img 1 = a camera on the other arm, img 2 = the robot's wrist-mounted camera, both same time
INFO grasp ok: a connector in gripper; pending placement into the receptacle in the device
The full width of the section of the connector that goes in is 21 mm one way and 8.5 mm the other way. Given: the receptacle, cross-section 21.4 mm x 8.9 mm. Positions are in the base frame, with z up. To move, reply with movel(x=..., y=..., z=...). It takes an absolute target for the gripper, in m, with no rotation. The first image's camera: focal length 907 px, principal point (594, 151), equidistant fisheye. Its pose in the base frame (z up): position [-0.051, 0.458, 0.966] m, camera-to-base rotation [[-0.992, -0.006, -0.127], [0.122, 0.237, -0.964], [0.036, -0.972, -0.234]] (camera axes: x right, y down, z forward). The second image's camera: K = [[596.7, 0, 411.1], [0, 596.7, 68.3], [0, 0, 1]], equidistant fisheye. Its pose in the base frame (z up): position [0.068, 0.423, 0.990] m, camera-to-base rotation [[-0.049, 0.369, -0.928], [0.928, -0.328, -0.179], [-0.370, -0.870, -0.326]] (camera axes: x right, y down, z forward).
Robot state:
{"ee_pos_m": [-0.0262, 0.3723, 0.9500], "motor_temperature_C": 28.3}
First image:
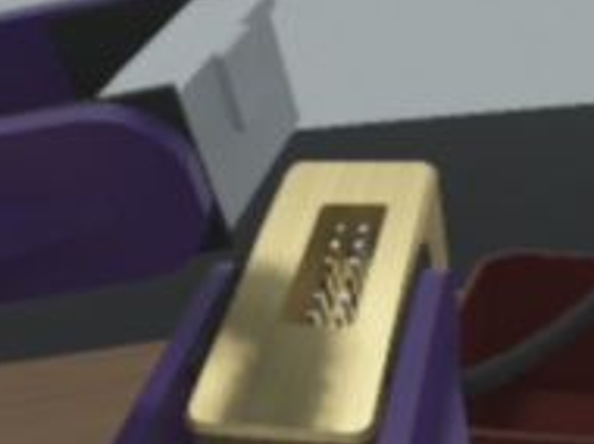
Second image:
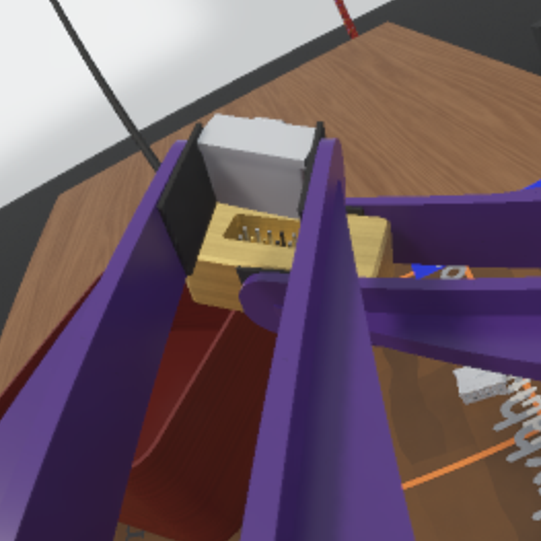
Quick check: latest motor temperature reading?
28.3 C
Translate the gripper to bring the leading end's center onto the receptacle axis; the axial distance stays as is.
movel(x=-0.0341, y=0.3683, z=0.9521)
